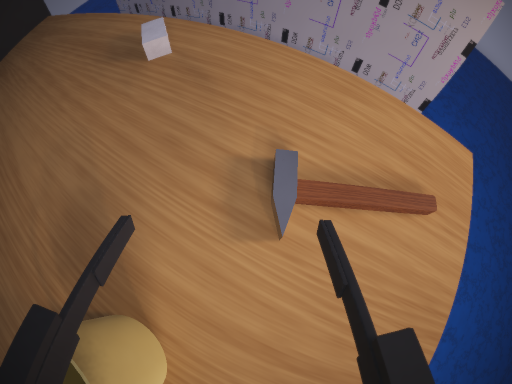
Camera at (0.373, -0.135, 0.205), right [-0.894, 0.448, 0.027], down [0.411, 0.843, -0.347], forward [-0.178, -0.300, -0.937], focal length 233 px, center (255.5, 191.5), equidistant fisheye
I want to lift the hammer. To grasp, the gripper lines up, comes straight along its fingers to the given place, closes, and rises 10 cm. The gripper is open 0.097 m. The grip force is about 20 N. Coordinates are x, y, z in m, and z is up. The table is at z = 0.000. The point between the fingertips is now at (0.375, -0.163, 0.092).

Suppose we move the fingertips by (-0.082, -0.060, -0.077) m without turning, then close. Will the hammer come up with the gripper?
Yes.

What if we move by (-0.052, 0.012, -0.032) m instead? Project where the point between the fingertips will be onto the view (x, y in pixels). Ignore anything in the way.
(307, 217)

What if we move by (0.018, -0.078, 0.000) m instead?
(149, 125)

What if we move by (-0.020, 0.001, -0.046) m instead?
(255, 229)

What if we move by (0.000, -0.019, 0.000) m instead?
(206, 194)
